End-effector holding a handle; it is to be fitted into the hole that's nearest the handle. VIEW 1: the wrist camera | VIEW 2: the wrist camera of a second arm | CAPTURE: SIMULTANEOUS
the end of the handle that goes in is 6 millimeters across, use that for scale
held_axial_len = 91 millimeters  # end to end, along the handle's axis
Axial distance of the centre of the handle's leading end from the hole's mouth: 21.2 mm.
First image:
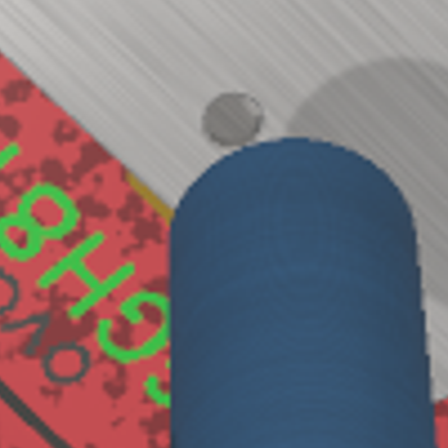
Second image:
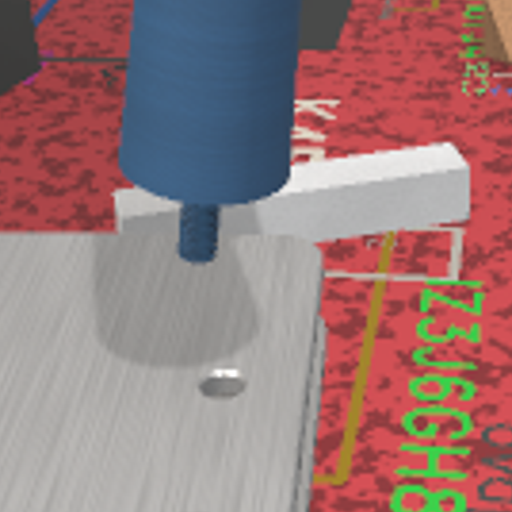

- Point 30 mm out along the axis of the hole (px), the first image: [258, 212]
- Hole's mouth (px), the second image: [222, 384]
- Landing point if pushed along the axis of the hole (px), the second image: [206, 372]
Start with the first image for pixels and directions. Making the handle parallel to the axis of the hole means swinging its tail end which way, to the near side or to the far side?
Near side
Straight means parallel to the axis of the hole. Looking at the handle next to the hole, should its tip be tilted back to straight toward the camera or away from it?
Its tip should be tilted back away from the camera.
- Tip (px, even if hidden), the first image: [288, 183]
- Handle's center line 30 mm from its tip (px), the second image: [212, 69]
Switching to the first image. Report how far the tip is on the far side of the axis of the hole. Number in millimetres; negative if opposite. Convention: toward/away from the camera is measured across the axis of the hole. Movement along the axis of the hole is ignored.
1.3
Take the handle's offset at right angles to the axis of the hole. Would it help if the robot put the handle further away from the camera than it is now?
No
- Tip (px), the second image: [197, 254]
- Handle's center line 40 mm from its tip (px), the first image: [300, 384]
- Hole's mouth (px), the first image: [233, 122]
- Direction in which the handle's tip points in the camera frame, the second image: [-0.07, 0.90, 0.43]
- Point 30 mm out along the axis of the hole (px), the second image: [209, 212]
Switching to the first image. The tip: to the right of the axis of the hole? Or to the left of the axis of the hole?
Right
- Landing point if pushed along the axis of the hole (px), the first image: [268, 123]
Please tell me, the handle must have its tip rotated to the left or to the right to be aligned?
To the left.
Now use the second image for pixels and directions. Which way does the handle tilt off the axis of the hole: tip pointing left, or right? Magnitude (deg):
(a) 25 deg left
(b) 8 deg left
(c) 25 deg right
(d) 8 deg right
b
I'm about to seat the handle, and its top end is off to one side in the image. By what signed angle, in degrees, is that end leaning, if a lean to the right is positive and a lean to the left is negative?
8°
